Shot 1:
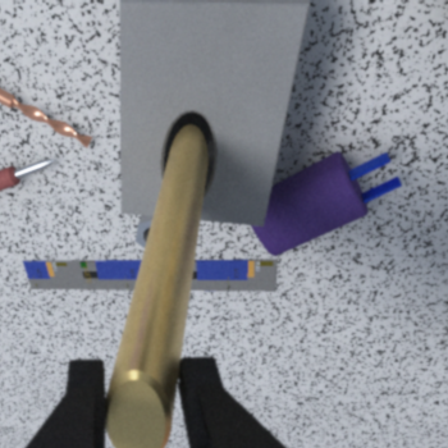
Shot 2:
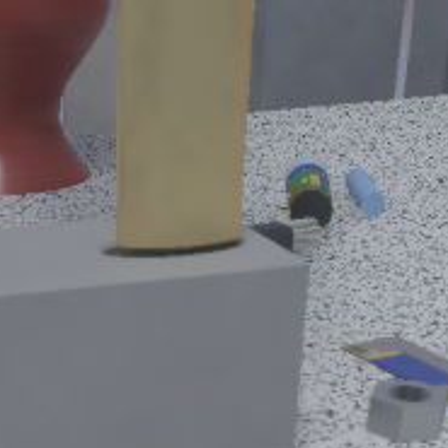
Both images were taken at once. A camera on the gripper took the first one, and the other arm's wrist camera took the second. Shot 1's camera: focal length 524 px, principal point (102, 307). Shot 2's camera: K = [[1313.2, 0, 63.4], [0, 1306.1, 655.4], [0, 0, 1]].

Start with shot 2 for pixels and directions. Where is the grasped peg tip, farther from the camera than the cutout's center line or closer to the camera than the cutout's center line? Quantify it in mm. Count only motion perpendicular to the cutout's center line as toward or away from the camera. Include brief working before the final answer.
Shot 2: tip at (178, 243), cutout at (172, 244)
Shot 1: tip at (187, 166), cutout at (188, 162)
Let g be the gap along the axis, d the offset away from shot 2's camera, and s the offset to the right in shot 2
s ≈ 1.5 mm
In shot 2 it looks 0.3 mm out along the axis: 0.97 g + 0.25 d = 0.3
In shot 1 it looks 0.1 mm across the axis (right is positive): 0.96 d - 0.27 s = 0.1
Solving: g = 0.2 mm, d = 0.5 mm
Final answer: Farther, 0.5 mm
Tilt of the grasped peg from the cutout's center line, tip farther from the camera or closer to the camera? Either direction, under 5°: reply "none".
none
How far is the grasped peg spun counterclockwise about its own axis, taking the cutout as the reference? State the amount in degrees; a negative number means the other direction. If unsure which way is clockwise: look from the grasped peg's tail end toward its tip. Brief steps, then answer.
Across its tip, its midline runs from (122, 249) to (233, 238)
Matched to the cutout, that would run from (122, 249) to (233, 238)
So it's rolled about 0°
Final answer: 0
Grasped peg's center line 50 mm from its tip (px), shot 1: (172, 241)
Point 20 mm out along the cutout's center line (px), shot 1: (183, 188)
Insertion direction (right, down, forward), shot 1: [0.21, -0.66, 0.72]
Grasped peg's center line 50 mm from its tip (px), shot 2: (185, 26)
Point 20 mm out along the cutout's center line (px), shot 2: (175, 162)
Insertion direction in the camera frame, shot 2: [0.01, 0.85, 0.53]
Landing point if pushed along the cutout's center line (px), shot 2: (178, 244)
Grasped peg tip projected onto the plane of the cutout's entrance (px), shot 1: (187, 165)
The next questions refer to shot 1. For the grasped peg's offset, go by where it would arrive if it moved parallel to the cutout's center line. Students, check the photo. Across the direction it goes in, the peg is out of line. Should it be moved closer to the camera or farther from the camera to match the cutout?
Closer
